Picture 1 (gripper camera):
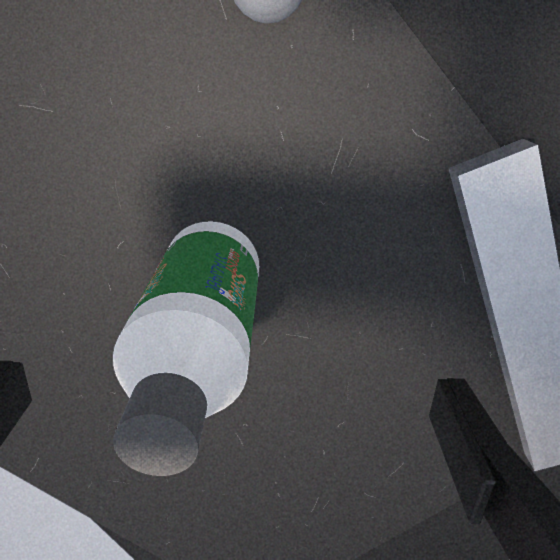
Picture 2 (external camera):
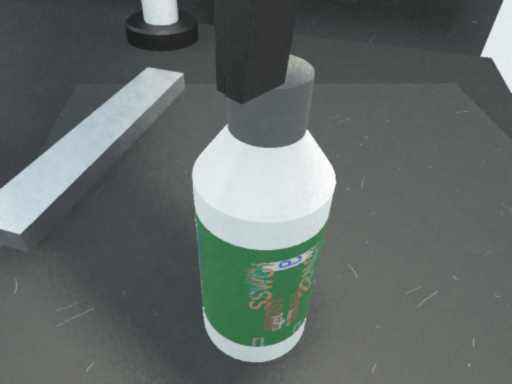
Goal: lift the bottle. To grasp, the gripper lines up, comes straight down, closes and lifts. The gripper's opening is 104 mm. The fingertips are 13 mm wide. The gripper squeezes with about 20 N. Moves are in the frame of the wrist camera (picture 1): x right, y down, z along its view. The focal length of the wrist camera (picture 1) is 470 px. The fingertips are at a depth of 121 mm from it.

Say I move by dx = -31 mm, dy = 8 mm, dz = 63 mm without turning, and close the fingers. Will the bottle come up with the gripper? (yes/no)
yes
